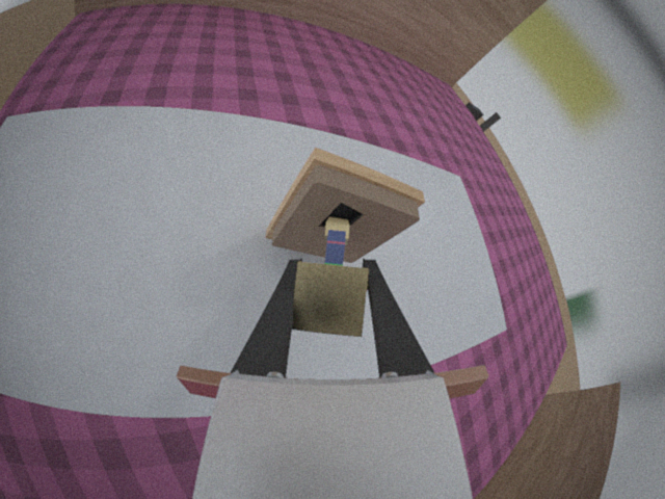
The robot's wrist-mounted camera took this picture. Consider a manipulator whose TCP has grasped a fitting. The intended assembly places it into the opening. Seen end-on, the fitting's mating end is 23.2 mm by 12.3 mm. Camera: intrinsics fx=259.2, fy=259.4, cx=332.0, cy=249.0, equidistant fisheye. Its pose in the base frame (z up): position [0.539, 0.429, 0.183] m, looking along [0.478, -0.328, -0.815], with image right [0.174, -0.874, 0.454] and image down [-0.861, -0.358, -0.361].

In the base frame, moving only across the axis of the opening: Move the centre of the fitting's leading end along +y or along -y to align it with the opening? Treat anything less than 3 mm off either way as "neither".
neither

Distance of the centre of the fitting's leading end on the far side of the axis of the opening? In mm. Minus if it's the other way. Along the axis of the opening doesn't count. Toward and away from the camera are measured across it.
-1.0

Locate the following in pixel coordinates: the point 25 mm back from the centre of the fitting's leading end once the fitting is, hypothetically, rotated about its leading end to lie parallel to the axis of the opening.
[337, 264]

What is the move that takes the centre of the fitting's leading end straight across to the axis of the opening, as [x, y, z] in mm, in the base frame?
[0.4, -2.1, 0.0]

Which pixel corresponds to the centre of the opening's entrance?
[341, 219]

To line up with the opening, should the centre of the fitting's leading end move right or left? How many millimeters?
right, 1.8 mm

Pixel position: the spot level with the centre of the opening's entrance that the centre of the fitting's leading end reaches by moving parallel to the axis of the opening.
[338, 218]

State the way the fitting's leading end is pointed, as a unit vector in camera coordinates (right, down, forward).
[0.10, -0.98, 0.18]

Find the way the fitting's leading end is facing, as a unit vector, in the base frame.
[0.95, 0.20, 0.25]

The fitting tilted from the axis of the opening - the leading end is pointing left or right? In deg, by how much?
right, 5 degrees

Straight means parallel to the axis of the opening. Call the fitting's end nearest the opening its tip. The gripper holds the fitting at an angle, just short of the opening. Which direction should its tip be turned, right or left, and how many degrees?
Left, 5 degrees

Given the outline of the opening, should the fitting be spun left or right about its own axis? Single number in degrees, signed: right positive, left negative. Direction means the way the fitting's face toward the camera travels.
+27

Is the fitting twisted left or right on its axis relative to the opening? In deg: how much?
left, 27 degrees

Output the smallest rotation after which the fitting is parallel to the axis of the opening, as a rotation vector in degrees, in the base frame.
[-2, 14, -2]

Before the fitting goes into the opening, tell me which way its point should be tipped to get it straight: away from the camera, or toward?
Away

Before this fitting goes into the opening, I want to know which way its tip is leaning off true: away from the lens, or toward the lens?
Toward the lens

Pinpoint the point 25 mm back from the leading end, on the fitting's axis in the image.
[334, 266]

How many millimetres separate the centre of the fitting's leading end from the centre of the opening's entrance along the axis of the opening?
3.3 mm

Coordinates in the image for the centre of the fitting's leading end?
[338, 223]
